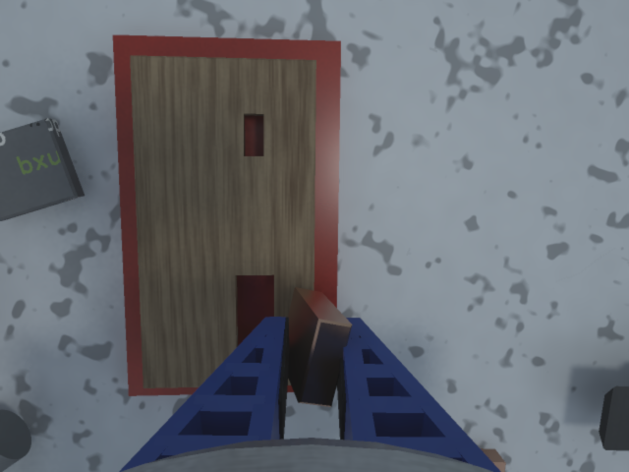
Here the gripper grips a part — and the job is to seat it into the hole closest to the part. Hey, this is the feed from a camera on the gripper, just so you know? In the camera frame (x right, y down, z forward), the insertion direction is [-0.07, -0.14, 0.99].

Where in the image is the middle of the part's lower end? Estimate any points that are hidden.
(299, 322)
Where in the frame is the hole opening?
(255, 314)
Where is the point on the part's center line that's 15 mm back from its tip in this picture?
(313, 344)
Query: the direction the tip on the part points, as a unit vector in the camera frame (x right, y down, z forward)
[-0.22, -0.14, 0.97]
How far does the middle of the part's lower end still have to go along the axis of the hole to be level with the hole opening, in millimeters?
2.3 mm
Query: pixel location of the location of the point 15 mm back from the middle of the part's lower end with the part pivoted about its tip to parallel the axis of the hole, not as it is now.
(302, 344)
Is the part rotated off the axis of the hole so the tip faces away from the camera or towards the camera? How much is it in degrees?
0°
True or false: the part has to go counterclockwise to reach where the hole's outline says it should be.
True.
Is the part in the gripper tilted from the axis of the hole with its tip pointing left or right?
left
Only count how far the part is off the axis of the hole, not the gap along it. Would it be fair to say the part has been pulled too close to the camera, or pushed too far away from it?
pushed
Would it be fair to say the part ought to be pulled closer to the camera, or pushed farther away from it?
pulled
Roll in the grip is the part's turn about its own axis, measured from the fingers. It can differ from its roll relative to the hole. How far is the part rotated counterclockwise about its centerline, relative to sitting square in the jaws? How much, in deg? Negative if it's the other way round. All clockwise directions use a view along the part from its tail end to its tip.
-13
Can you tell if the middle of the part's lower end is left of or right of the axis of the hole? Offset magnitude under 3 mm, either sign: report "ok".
right
